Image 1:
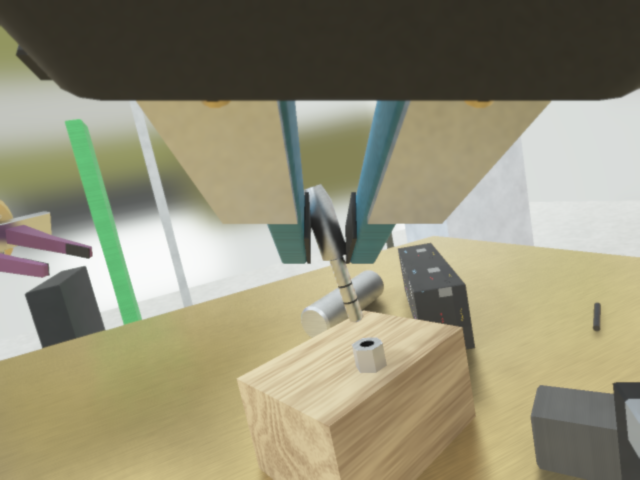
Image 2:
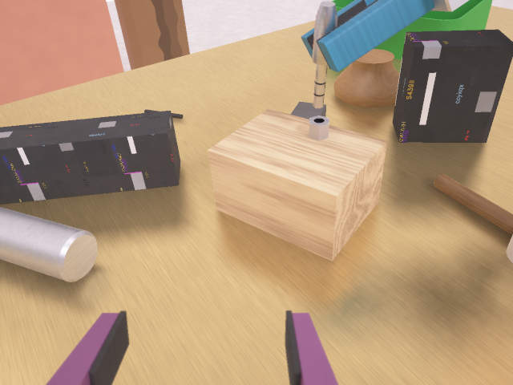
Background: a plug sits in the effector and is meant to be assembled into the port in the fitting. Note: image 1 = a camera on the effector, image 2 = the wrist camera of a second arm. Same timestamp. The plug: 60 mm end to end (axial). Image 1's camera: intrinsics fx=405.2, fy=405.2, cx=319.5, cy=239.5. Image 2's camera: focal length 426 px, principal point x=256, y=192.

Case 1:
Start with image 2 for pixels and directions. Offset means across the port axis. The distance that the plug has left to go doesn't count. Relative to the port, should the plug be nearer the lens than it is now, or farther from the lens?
Farther
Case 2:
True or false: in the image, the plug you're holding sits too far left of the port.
True
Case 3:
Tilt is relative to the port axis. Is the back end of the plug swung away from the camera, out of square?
No
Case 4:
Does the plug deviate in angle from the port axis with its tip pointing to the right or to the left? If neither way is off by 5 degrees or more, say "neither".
neither
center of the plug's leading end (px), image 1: x=357, y=320
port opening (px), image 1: x=367, y=343
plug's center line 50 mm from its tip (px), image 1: x=320, y=210
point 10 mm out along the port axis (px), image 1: x=362, y=322
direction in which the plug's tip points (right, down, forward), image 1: [0.32, 0.93, 0.16]
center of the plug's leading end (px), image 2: x=317, y=106
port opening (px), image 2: x=319, y=120
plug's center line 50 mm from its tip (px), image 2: x=325, y=24
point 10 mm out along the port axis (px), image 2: x=319, y=105
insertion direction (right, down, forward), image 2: [0.06, 0.80, 0.60]
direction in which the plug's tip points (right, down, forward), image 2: [0.02, 0.72, 0.69]
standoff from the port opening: 11 mm
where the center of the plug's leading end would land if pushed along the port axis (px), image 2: x=317, y=122
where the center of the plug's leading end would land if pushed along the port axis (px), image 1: x=361, y=343
